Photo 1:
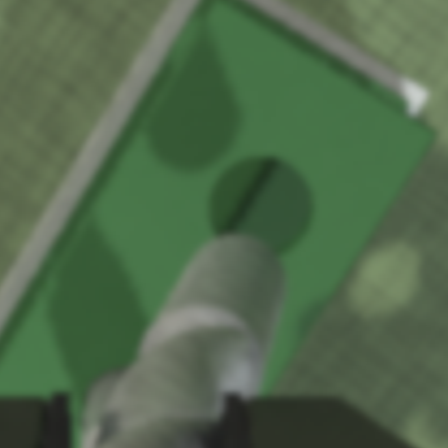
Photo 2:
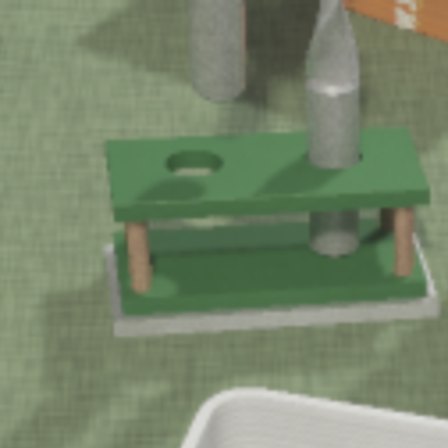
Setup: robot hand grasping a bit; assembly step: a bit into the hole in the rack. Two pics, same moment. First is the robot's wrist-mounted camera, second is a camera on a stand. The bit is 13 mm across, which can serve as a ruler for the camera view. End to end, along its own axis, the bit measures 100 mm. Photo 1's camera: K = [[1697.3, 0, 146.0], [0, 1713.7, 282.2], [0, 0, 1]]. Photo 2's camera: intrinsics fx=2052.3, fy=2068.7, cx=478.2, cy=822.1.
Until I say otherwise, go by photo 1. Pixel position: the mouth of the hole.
[260, 208]

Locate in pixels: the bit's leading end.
[237, 282]

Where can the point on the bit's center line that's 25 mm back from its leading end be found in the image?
[218, 327]

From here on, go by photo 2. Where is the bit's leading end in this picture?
[218, 89]

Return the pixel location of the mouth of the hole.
[194, 163]

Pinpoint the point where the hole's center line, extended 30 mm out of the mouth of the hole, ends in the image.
[187, 43]

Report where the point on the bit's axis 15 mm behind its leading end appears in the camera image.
[217, 32]

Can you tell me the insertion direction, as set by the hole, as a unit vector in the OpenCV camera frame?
[-0.04, 0.73, 0.68]

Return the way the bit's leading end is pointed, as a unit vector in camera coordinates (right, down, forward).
[-0.08, 0.62, 0.78]

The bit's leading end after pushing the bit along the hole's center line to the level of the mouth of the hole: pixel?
[221, 162]

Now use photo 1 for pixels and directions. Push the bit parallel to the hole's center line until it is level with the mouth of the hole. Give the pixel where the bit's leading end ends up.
[230, 247]

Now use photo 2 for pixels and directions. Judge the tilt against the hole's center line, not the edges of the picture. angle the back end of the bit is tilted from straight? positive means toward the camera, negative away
+8.6°

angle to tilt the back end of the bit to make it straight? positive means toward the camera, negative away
-8.6°

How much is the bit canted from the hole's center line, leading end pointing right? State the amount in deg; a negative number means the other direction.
-1.5

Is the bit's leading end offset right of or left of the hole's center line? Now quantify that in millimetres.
7 mm right

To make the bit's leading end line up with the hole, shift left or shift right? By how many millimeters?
7 mm left
